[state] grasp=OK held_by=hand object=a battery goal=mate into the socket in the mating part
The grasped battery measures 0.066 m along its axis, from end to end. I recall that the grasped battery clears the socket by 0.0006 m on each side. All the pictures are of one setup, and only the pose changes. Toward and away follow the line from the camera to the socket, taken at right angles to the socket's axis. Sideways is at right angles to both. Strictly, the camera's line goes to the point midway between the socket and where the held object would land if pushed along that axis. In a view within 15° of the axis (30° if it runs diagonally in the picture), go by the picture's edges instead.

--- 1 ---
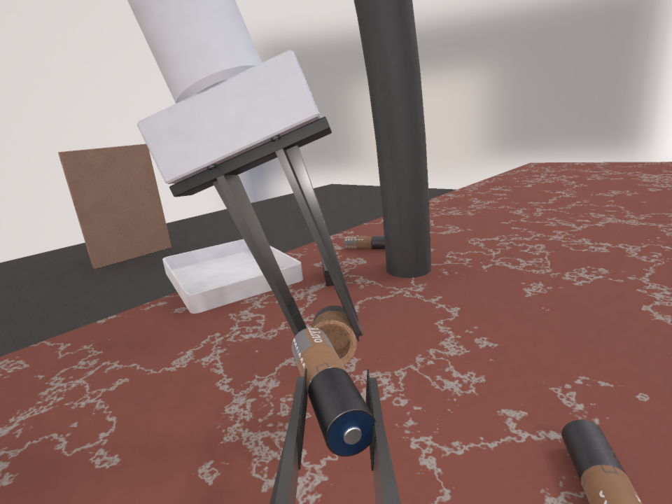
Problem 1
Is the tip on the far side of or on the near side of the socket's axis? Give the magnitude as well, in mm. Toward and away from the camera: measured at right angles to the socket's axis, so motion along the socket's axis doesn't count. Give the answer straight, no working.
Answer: near side, 3 mm

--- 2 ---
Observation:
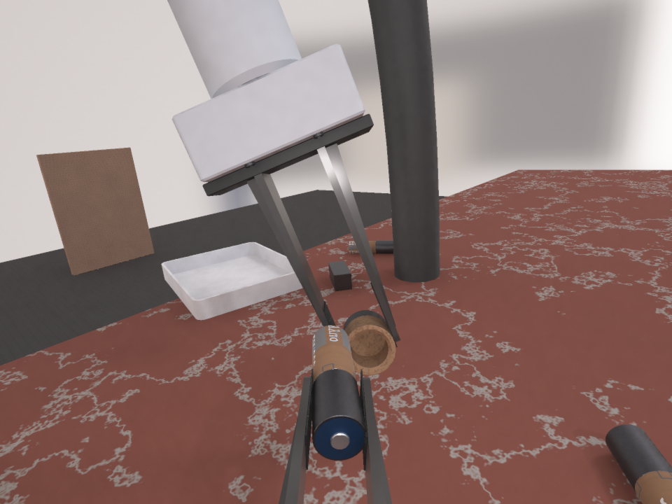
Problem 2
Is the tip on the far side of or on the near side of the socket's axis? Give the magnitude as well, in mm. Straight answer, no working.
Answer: near side, 8 mm

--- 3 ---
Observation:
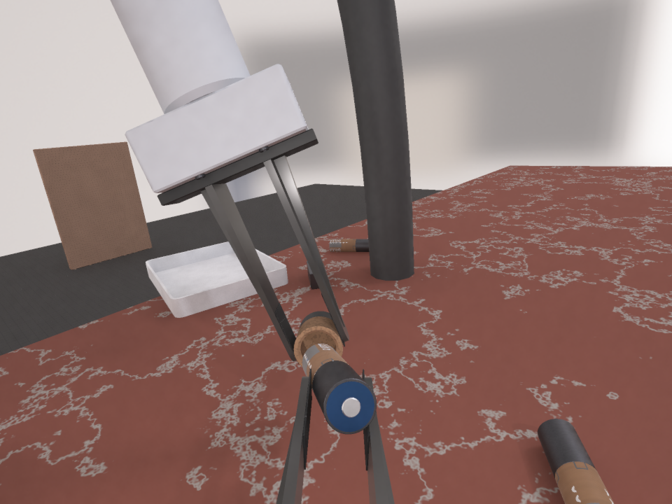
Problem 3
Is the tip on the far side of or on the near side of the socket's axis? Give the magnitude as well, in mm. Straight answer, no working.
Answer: near side, 1 mm

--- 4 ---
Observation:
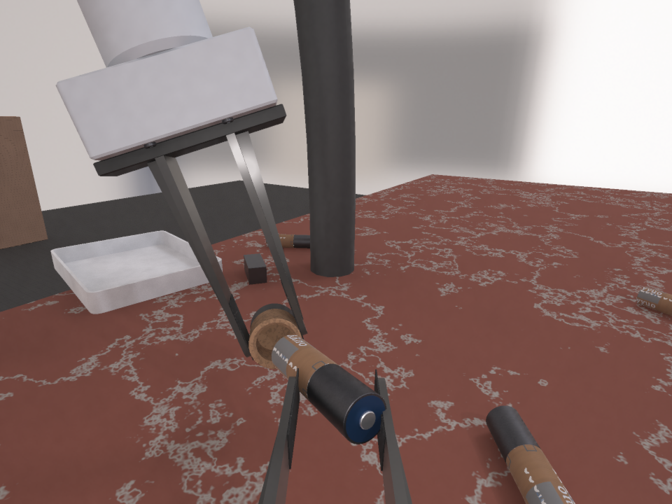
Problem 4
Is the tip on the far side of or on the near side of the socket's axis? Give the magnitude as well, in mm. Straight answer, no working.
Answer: far side, 2 mm

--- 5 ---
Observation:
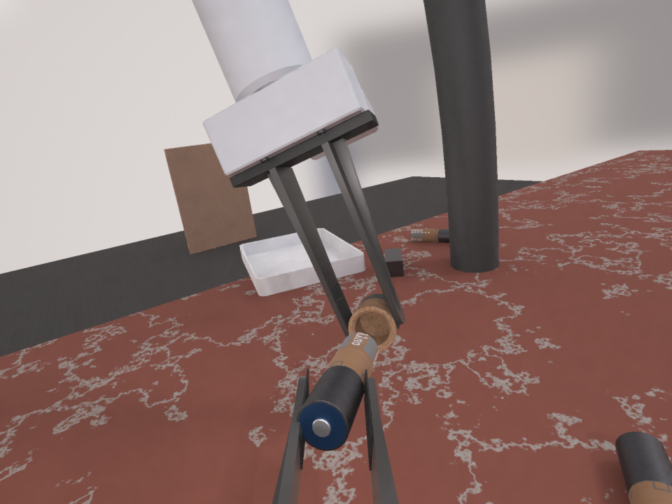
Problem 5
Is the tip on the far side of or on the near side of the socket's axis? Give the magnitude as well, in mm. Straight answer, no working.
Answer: far side, 3 mm

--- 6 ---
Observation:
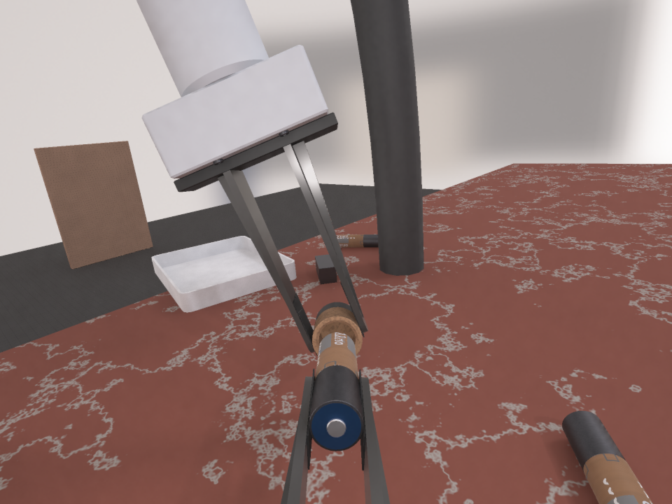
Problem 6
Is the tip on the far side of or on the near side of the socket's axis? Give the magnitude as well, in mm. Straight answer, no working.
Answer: 0 mm

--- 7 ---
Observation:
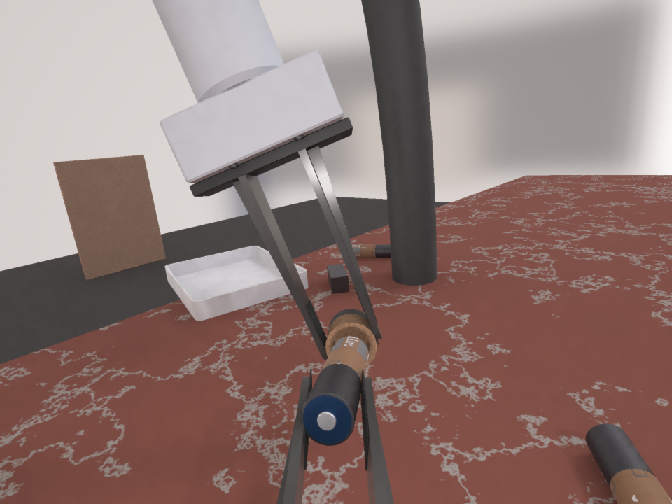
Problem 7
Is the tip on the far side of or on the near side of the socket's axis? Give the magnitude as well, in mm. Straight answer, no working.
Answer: 0 mm

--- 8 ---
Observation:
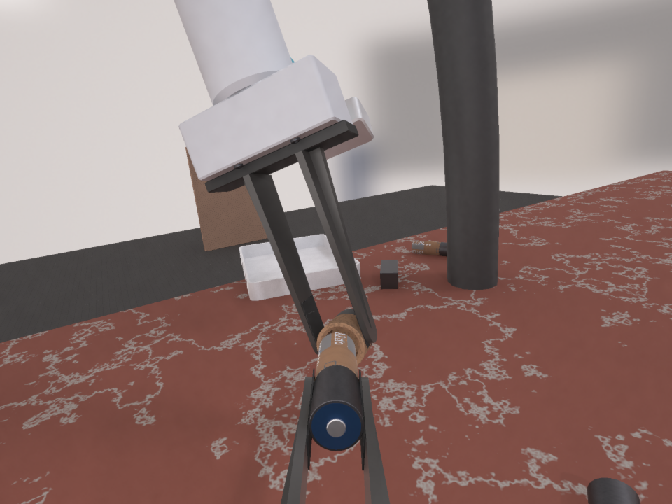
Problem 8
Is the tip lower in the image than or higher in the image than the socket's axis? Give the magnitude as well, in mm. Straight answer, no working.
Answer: higher, 3 mm
